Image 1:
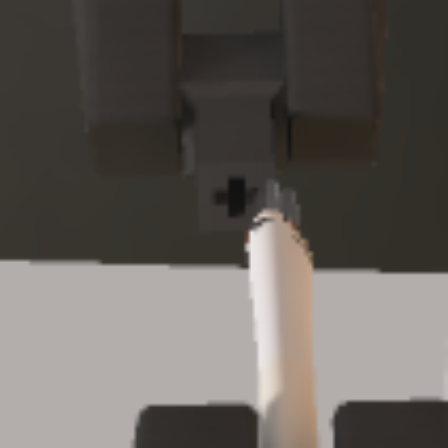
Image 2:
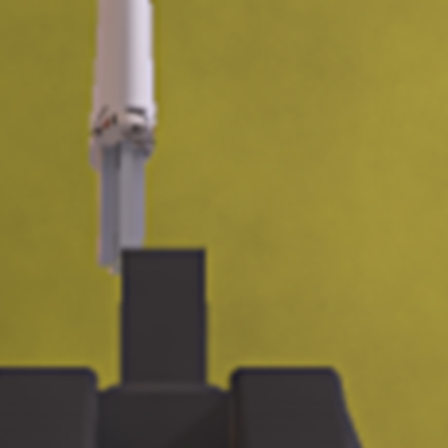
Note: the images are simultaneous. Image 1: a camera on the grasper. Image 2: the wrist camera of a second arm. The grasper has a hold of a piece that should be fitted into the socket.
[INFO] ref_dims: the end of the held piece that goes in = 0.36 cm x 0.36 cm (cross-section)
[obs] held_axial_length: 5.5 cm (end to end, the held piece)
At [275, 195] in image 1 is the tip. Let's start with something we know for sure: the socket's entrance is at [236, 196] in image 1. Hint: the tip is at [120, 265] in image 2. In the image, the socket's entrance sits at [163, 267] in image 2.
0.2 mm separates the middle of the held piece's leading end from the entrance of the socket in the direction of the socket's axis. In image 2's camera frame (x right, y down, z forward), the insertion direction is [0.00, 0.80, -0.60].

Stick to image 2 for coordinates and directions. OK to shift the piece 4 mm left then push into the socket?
No. That move goes the wrong way. Roll the piece 12.5° clockwise, as seen from its back end. Move the piece 4 mm right. Then guide it straight in.
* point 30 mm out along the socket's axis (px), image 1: [242, 393]
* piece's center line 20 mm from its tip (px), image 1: [283, 320]
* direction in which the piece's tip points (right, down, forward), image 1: [-0.04, -0.38, 0.92]
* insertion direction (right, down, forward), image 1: [-0.04, -0.38, 0.92]
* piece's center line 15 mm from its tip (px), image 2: [122, 105]
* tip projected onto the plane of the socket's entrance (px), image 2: [120, 266]
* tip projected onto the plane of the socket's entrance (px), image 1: [275, 194]
